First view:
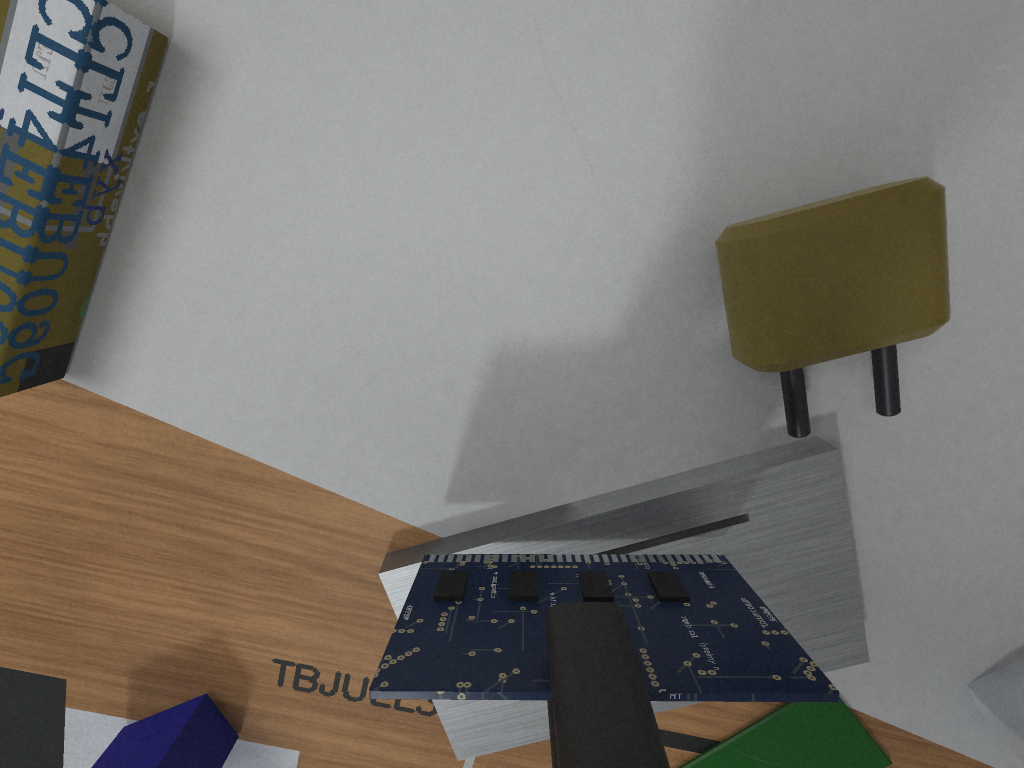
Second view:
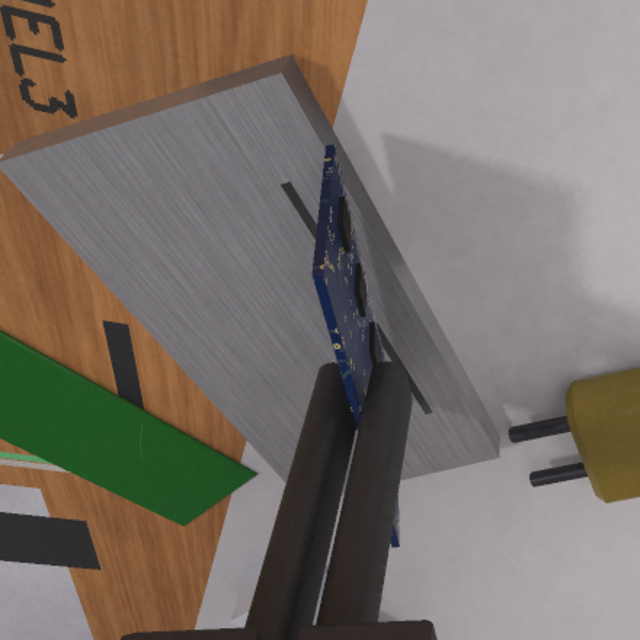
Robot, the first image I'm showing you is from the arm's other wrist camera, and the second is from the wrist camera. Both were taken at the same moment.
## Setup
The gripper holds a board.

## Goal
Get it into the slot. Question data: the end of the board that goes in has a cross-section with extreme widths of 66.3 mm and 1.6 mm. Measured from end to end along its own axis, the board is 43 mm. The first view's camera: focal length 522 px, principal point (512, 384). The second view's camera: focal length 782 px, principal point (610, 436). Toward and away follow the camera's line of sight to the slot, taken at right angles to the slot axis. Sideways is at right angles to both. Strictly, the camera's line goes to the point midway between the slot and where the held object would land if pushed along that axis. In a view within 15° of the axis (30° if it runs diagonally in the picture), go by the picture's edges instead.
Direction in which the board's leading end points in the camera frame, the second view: [-0.20, -0.70, 0.69]

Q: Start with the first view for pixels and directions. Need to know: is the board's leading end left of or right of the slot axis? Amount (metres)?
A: 0.007 m left

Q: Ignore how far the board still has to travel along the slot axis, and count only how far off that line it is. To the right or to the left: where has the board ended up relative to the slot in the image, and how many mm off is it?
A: To the left, 7 mm
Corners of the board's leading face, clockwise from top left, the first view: (430, 553), (717, 554), (716, 560), (430, 560)
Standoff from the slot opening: 0.004 m
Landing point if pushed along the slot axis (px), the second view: (368, 283)
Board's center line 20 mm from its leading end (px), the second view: (365, 352)
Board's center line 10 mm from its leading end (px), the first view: (577, 579)
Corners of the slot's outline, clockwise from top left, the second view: (282, 187), (292, 185), (432, 410), (424, 412)
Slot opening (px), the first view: (606, 554)
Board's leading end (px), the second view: (366, 294)

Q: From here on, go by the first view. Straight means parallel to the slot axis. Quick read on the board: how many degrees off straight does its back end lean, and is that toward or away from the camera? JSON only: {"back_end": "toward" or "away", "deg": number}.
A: {"back_end": "toward", "deg": 8.0}
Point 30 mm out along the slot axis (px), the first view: (636, 653)

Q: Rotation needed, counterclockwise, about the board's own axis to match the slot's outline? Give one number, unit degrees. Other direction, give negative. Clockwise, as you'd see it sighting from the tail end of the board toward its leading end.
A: 16.2

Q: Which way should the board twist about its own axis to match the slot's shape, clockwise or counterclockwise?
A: Counterclockwise
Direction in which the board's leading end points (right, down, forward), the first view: [0.02, -0.13, 0.99]
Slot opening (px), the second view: (367, 314)
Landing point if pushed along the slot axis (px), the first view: (571, 547)

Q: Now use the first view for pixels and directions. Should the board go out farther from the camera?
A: Yes
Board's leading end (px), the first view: (573, 557)
